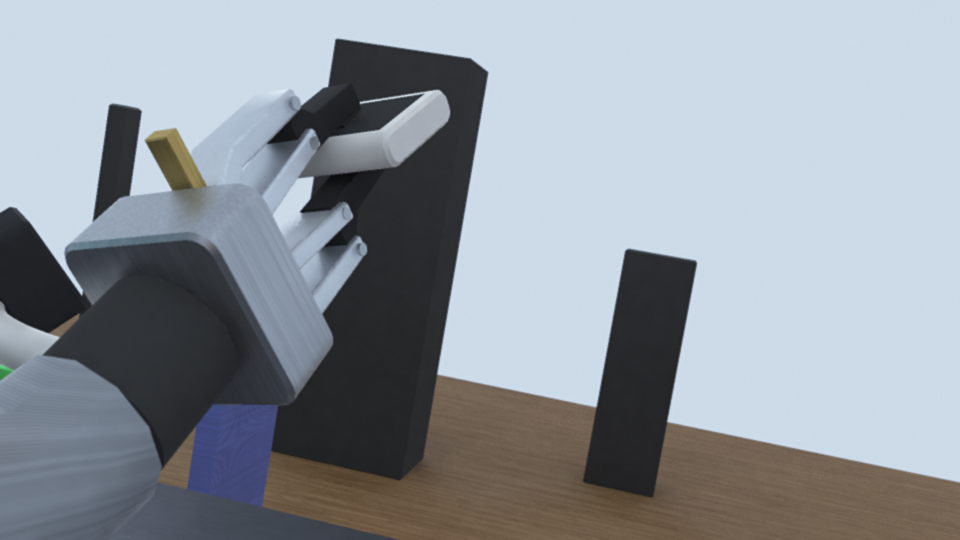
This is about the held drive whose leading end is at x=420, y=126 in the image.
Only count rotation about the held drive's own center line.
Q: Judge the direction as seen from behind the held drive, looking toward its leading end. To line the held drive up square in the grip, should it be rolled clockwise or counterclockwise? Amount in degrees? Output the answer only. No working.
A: 7.6° clockwise
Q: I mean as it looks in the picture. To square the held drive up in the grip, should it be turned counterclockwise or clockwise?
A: counterclockwise
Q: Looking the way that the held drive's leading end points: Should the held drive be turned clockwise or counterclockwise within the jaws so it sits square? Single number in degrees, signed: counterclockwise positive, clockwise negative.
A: -7.6
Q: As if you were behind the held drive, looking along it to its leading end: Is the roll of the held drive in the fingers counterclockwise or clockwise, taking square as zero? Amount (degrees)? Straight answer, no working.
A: 7.6° counterclockwise
